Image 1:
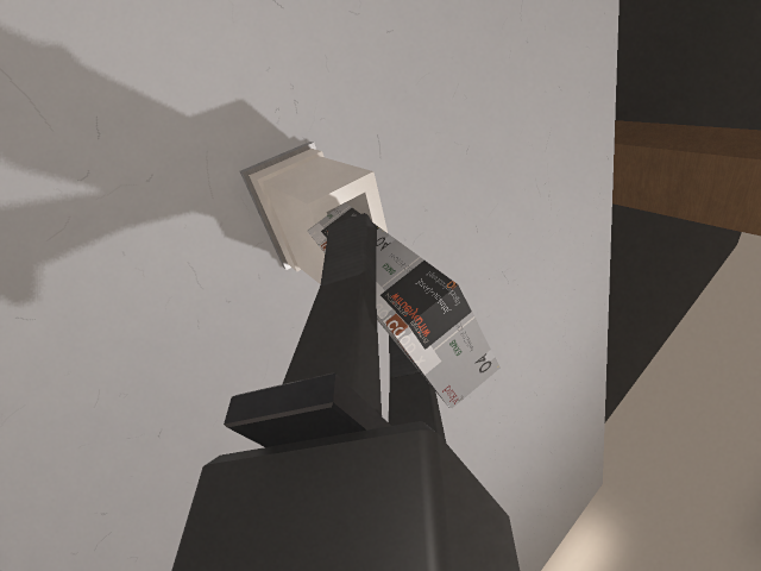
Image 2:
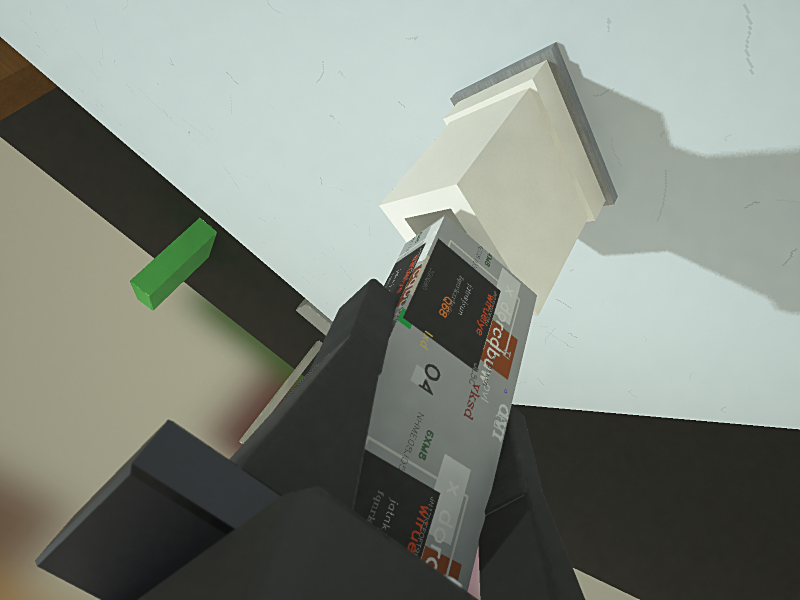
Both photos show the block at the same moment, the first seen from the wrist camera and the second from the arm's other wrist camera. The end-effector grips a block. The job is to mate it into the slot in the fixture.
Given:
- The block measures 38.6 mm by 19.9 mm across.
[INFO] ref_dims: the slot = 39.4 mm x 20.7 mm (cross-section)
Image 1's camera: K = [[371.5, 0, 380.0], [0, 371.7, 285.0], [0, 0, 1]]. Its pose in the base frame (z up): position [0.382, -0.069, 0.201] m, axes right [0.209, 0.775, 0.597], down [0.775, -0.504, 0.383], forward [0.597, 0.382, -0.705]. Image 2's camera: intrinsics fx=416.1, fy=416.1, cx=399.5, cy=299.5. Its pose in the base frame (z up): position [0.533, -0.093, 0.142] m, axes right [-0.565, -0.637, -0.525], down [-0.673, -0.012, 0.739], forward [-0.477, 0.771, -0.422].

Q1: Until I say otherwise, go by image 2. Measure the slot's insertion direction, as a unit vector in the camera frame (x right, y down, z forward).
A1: [0.52, -0.74, 0.42]
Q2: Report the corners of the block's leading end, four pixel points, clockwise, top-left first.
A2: (405, 243), (445, 214), (537, 295), (490, 312)
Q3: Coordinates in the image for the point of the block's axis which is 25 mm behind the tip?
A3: (446, 334)
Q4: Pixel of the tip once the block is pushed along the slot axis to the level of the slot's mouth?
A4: (476, 260)
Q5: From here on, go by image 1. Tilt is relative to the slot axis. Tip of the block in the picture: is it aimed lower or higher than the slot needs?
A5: higher
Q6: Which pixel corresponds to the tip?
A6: (349, 249)
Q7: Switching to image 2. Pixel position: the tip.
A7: (470, 268)
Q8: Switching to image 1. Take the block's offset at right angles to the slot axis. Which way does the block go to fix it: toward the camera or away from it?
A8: Away from the camera, 4.7 mm.
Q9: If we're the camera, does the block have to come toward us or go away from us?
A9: away from us
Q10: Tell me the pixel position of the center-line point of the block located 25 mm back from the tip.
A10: (371, 271)
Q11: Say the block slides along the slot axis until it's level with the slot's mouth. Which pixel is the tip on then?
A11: (344, 246)
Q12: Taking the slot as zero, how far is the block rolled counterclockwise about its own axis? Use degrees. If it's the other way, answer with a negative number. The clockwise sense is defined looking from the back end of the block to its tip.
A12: 15
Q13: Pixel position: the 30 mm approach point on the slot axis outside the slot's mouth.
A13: (398, 262)
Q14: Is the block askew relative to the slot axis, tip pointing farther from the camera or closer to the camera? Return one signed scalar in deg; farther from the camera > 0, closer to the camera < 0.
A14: 10
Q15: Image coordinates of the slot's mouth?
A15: (357, 240)
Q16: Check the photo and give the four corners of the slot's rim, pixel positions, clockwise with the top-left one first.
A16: (326, 212), (365, 192), (383, 264), (350, 284)
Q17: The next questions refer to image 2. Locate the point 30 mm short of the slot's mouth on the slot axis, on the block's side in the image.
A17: (410, 331)
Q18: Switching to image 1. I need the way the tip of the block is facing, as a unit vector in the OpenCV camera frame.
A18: [-0.42, -0.43, 0.80]
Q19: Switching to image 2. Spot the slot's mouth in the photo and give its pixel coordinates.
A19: (458, 260)
